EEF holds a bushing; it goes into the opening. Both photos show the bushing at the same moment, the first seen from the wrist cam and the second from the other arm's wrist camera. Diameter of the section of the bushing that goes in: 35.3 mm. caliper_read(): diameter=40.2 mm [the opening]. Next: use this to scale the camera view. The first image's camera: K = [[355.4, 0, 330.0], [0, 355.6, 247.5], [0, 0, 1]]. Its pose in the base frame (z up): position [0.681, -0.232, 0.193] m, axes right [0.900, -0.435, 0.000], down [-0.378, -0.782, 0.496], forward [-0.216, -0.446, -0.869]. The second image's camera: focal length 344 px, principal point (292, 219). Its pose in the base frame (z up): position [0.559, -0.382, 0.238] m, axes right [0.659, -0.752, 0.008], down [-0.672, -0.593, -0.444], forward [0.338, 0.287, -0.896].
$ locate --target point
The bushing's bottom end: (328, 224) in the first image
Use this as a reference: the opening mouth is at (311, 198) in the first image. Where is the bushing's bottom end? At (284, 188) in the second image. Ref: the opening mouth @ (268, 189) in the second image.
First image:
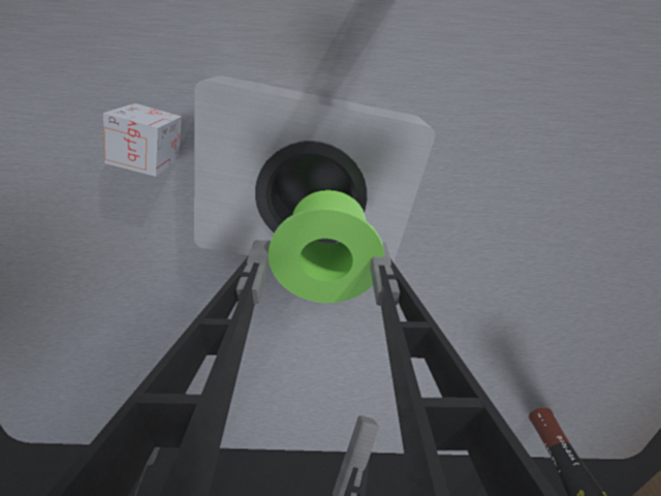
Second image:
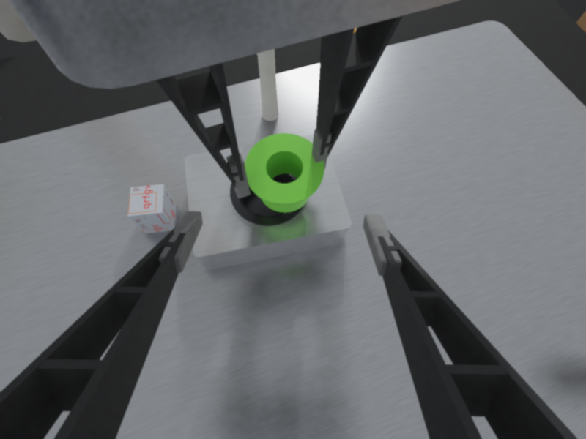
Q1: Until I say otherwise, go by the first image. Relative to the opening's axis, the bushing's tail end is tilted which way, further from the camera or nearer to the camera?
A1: further

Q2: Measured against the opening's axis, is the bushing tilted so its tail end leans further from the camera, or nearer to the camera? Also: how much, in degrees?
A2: 5.5 deg further

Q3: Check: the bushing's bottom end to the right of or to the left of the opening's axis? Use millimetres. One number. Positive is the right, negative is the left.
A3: +9.3

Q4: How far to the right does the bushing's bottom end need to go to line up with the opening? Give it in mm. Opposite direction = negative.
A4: -9.3

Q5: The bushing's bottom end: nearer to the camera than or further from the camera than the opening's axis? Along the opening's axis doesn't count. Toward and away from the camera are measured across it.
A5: further

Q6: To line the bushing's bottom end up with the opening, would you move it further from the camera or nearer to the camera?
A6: nearer
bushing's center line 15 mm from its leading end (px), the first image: (327, 242)
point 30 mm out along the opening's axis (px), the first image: (307, 225)
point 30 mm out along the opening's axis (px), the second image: (266, 164)
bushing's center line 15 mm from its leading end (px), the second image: (284, 177)
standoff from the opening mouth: 10.2 mm
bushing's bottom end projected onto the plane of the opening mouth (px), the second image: (285, 195)
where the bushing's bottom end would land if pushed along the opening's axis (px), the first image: (328, 215)

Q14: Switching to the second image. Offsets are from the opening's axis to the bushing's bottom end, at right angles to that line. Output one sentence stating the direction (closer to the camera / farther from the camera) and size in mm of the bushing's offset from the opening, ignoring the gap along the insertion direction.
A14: The bushing is 5.8 mm closer to the camera.
